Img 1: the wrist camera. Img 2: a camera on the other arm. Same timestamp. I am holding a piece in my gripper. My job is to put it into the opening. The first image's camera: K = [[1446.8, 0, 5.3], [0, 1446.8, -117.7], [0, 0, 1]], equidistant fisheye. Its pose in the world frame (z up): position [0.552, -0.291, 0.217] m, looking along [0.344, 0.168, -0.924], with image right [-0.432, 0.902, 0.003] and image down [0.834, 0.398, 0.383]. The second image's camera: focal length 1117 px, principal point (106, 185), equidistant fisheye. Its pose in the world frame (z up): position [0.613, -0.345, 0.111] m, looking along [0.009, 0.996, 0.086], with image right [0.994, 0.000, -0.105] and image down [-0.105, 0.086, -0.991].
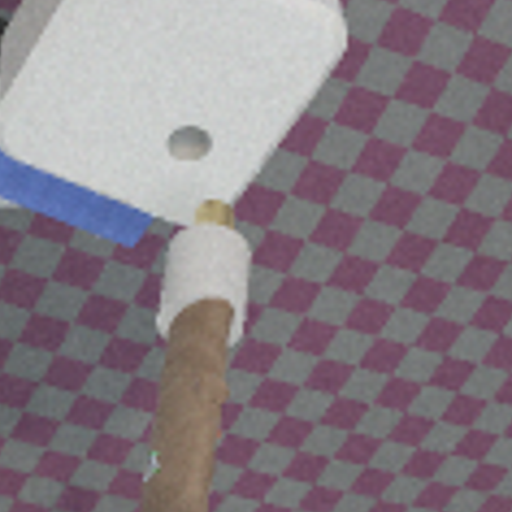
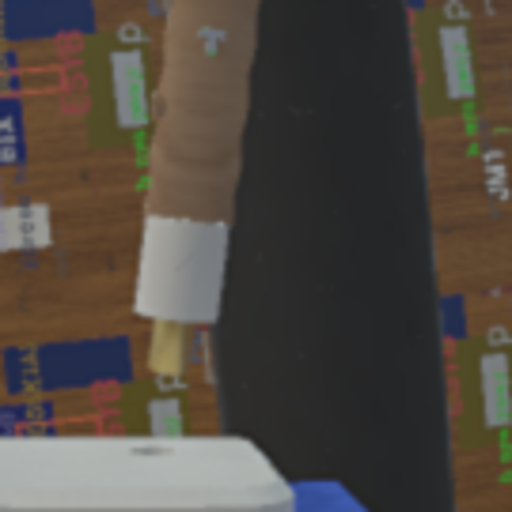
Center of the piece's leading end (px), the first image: (214, 213)
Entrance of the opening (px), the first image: (189, 143)
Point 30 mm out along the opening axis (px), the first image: (203, 358)
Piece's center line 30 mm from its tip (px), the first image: (180, 458)
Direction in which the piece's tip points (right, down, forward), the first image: [0.20, -0.51, 0.84]
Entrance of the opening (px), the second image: (153, 450)
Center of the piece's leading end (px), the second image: (168, 370)
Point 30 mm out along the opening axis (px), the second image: (153, 133)
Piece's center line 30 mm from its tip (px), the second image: (207, 62)
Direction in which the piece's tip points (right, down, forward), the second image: [-0.12, 0.99, 0.03]
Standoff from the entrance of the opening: 7.4 mm
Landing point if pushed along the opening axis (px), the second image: (168, 444)
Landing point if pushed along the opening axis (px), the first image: (210, 167)
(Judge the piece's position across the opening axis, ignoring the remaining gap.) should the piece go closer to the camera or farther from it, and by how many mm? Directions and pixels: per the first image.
closer to the camera, 3.2 mm
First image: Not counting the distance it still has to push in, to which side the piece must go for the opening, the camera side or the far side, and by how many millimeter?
To the camera side, 3.2 mm.
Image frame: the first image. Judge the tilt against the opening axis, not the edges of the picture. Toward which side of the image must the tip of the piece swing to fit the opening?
Left
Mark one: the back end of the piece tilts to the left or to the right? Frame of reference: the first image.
left
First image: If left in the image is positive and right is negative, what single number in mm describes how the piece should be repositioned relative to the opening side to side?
+2.0 mm
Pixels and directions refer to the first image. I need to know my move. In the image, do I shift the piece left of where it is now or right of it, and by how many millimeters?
Left of it, 2.0 mm
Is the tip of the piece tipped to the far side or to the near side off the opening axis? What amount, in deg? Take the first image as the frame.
Near side, 2.8°
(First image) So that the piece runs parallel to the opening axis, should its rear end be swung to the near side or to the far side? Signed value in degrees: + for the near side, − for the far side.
2.8
